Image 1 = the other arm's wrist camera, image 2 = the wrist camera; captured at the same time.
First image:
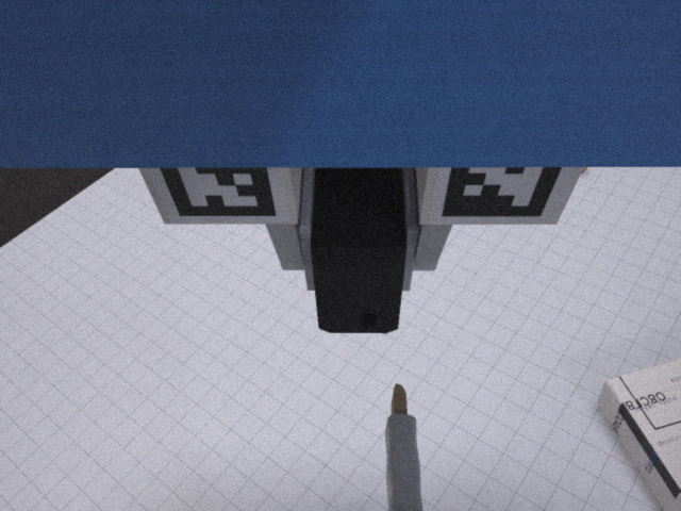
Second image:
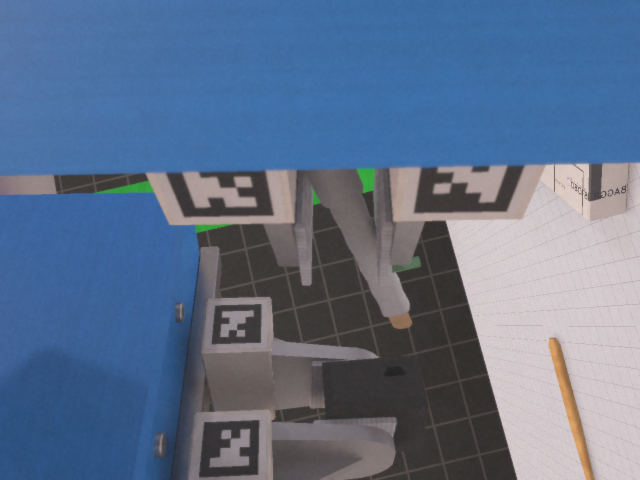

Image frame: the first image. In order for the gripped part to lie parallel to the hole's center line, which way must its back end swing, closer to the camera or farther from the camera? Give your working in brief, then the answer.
If it were straight, the gripped part would be seen about 65° from end-on
It's seen about 48° from end-on
Its back end leans 65 - 48 = 17° closer to the camera, so its tip points farther from the camera
Final answer: farther
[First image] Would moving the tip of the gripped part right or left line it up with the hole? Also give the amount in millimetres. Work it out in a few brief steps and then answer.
Tip at [398, 388], hole at [368, 320]
Gap along the axis ≈ 11.2 mm
Pushed straight in, it lands at [395, 328]
Its miss has a component of 26.5 px right
Scale that way ≈ 5.86 px/mm
Offset = 26.5 / 5.86 = 4.5 mm
Final answer: 4.5 mm left
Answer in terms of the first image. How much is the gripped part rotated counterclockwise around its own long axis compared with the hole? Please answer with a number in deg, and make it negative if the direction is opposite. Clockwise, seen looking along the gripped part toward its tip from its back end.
-5
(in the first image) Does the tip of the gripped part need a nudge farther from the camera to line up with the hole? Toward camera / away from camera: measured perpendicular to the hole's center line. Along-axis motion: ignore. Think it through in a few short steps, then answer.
The first image: tip at [398, 388], hole at [368, 320]
The second image: tip at [404, 326], hole at [394, 370]
Let g be the gap along the axis, d the offset away from the first image's camera, and s the offset to the right in the first image
s ≈ 4.5 mm
In the first image it looks 11.0 mm out along the axis: 0.86 g + 0.51 d - 0.01 s = 11.0
In the second image it looks 1.6 mm across the axis (right is positive): 0.97 d - 0.25 s = 1.6
Solving: g = 11.2 mm, d = 2.8 mm
Final answer: no
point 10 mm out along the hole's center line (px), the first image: [369, 374]
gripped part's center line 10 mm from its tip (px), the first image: [401, 440]
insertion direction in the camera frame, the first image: [0.02, -0.80, 0.60]
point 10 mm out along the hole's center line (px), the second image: [396, 347]
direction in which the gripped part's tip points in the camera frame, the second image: [0.36, 0.64, 0.68]
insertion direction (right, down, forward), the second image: [0.06, 0.71, 0.71]
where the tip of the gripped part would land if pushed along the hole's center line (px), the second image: [402, 353]
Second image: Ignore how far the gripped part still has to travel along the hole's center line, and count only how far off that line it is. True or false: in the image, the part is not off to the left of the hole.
True
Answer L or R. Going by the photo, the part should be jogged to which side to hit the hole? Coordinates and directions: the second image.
L
